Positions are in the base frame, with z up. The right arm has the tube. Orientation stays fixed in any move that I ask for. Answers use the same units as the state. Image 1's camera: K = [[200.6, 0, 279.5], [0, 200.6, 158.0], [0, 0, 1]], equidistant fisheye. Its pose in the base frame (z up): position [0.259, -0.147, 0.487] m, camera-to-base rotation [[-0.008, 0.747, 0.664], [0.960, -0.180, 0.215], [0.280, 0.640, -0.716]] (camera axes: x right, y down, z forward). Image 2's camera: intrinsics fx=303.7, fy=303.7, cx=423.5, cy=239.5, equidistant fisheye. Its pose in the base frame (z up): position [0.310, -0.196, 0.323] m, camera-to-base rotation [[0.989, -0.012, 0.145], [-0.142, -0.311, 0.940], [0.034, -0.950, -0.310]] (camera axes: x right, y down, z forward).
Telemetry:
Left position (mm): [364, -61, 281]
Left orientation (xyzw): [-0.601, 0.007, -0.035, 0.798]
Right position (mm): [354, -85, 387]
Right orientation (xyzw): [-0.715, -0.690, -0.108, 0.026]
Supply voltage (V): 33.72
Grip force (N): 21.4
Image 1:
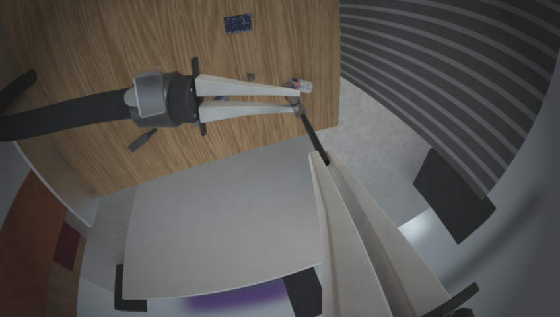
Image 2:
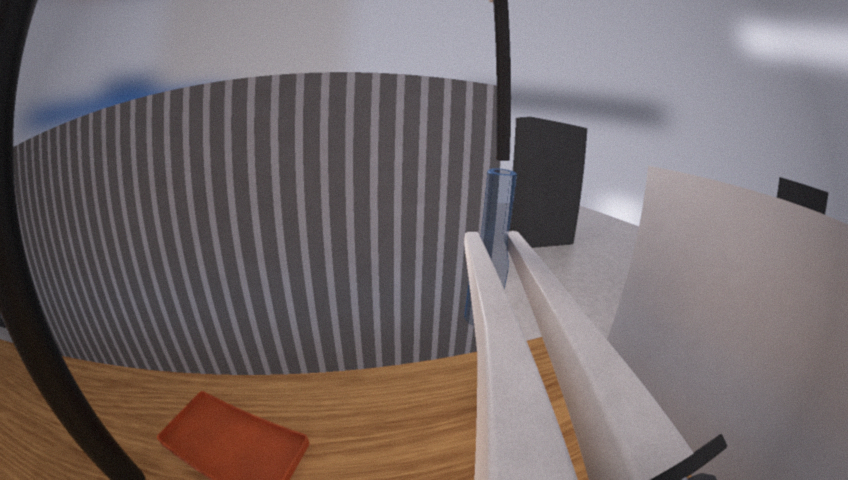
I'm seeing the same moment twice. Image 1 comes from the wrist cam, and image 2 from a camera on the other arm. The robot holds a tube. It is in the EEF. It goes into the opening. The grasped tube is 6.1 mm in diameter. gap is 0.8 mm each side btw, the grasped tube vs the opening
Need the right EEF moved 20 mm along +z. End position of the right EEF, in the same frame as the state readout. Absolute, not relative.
[354, -85, 407]
